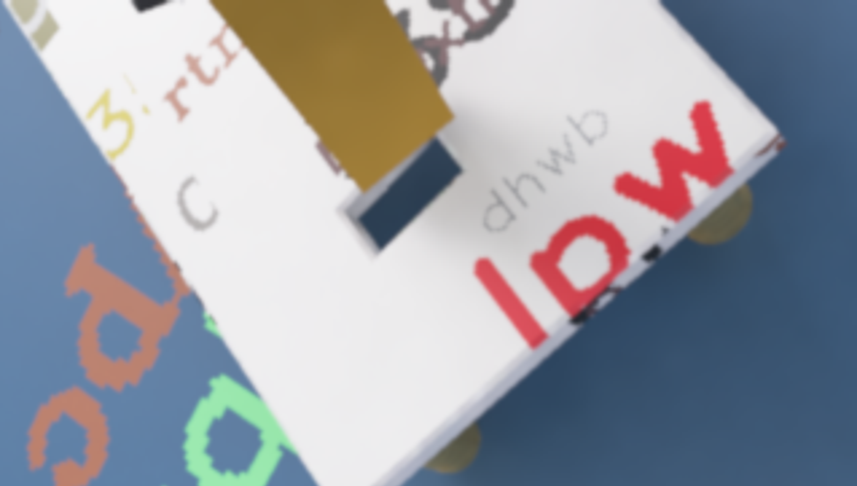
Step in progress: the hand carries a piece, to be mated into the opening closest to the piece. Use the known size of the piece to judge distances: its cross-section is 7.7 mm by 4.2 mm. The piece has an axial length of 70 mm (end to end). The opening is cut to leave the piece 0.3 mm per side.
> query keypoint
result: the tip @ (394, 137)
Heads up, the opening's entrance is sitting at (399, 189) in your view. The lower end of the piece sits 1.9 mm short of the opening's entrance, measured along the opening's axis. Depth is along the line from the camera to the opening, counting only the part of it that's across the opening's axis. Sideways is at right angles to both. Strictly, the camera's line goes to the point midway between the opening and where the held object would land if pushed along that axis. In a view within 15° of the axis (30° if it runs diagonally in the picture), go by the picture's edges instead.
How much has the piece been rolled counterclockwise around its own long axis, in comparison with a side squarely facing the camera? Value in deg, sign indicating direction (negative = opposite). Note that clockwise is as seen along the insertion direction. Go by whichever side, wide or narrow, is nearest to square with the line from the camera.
+2
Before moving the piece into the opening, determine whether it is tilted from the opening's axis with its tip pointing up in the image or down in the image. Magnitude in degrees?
11 deg down
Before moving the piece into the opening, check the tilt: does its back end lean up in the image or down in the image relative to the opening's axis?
up
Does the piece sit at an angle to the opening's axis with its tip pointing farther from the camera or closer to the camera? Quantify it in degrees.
3 deg farther
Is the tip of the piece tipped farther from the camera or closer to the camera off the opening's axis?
farther
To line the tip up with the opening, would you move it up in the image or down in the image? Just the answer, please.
down
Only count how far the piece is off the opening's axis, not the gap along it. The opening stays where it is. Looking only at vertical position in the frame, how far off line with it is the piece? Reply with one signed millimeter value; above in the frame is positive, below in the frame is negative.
+3 mm
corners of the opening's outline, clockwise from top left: (424, 121), (461, 168), (374, 256), (339, 209)
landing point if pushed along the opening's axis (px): (407, 146)
